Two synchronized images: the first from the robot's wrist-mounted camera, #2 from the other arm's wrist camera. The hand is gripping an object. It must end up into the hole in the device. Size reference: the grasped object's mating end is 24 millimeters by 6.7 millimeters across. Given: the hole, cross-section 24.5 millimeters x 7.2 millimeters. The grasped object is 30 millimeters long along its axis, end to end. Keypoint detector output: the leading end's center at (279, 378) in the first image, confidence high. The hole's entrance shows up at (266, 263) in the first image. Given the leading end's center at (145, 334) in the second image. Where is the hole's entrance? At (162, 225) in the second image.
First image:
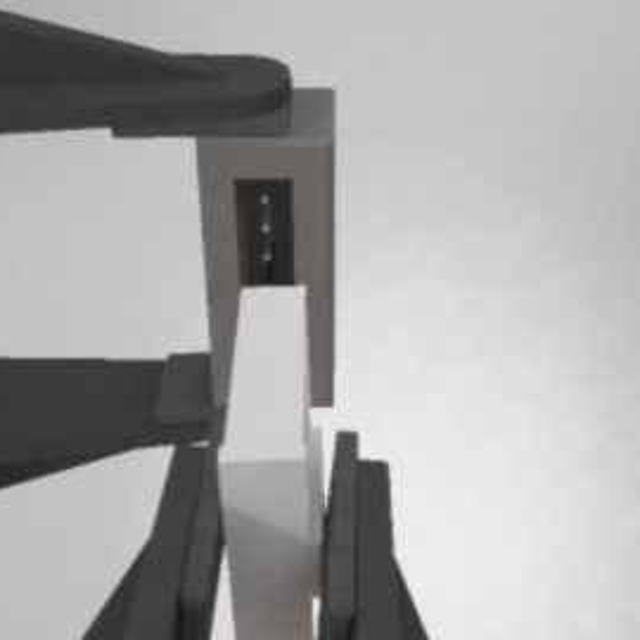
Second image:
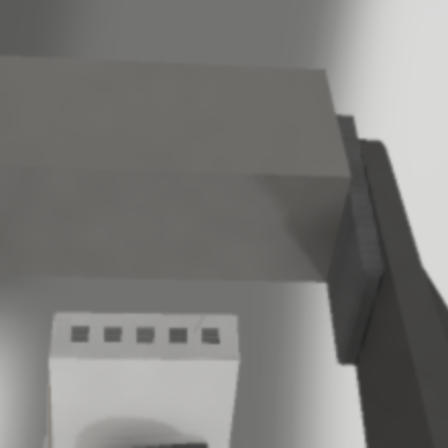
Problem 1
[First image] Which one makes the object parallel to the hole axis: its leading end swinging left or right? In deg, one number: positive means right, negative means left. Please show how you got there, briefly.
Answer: Leading end at (279, 378)
20 mm back along its center line: (273, 499)
If it were straight, that would be at (267, 505)
The difference has a component of 4.8 px right
At about 10.45 px/mm, that's 4.8 / 10.45 = 0.5 mm
Its tail end leans asin(0.5 / 20) = 1° that way, so its leading end points left
Answer: 1

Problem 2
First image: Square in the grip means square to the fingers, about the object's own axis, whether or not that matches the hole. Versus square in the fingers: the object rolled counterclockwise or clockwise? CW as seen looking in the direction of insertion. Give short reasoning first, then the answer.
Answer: Across its leading end, its midline runs from (249, 379) to (309, 377)
Square in the fingers, that would run from (249, 376) to (309, 380)
So it's rolled about 7° counterclockwise
Answer: counterclockwise

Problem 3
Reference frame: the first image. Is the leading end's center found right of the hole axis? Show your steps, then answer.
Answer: Leading end at (279, 378), hole at (266, 263)
Gap along the axis ≈ 23.4 mm
Pushed straight in, it lands at (289, 267)
Its miss has a component of 23.3 px right
Scale that way ≈ 7.76 px/mm
Offset = 23.3 / 7.76 = 3.0 mm
Answer: yes

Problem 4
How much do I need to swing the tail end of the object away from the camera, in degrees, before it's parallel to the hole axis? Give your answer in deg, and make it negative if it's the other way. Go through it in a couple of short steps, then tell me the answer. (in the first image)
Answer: Leading end at (279, 378)
20 mm back along its center line: (273, 499)
If it were straight, that would be at (267, 505)
The difference has a component of 6.4 px toward the camera
At about 7.71 px/mm, that's 6.4 / 7.71 = 0.8 mm
Its tail end leans asin(0.8 / 20) = 2° that way, so its leading end points away from the camera
Answer: 2

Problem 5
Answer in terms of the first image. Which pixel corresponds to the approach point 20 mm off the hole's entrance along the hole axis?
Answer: (254, 355)

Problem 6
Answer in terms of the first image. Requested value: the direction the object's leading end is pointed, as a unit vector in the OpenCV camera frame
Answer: [-0.06, -0.49, 0.87]

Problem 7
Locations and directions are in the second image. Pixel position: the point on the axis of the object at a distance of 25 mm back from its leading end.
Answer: (142, 442)

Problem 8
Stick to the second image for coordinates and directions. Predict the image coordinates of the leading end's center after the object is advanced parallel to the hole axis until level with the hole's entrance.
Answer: (157, 205)

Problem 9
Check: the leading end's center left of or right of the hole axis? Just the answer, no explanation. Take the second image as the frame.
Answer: left

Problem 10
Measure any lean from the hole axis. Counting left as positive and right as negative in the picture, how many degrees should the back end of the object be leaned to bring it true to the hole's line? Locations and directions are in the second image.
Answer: 2°
